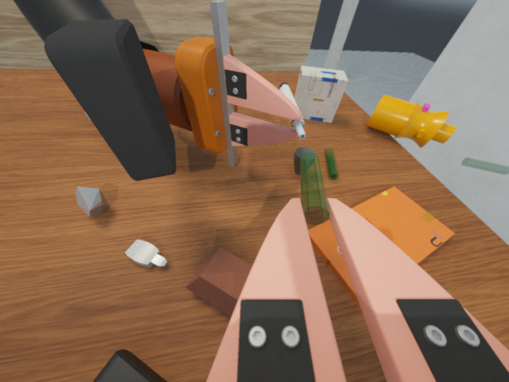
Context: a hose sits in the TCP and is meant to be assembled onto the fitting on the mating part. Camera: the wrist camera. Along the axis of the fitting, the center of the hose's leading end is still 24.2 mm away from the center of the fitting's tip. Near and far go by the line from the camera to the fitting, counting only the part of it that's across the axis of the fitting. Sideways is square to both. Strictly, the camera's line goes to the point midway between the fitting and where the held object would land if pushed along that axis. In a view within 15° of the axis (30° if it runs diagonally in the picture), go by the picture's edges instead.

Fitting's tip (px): (302, 136)
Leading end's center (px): (309, 160)
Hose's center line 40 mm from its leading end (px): (314, 204)
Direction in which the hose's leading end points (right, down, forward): [0.17, -0.61, 0.77]
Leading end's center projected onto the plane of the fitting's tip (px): (300, 137)
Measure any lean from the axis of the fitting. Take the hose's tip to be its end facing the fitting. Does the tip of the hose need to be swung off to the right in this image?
No.
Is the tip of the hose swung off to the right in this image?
Yes.
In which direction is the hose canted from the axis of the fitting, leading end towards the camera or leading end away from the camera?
Away
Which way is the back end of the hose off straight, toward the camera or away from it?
Toward the camera, by 16°.
